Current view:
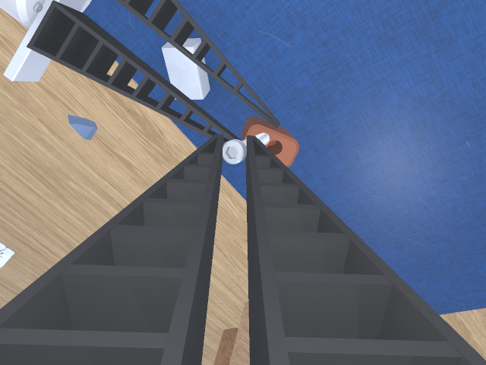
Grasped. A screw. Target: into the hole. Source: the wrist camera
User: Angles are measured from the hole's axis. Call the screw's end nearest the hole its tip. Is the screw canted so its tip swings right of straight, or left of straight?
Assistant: Right
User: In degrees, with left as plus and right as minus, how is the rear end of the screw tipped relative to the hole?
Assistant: +21.2°
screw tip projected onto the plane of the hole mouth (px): (264, 138)
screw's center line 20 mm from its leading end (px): (251, 144)
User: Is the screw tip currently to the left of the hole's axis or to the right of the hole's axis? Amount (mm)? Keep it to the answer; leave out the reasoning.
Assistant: 5.5 mm left
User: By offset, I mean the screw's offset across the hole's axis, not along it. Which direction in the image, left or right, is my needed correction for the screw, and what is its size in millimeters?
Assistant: Right, 5.5 mm
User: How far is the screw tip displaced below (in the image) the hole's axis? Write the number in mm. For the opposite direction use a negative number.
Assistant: -4.8
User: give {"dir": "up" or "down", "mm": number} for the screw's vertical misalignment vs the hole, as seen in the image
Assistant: {"dir": "up", "mm": 4.8}
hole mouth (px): (274, 147)
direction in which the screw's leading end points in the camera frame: [0.35, -0.24, 0.91]
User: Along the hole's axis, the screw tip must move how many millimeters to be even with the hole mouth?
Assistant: Unclear when looking along the axis: roughly 0 to 13 mm. A side view would help.
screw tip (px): (264, 138)
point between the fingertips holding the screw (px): (234, 146)
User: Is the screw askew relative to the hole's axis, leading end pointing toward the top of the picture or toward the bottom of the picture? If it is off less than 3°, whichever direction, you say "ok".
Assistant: ok
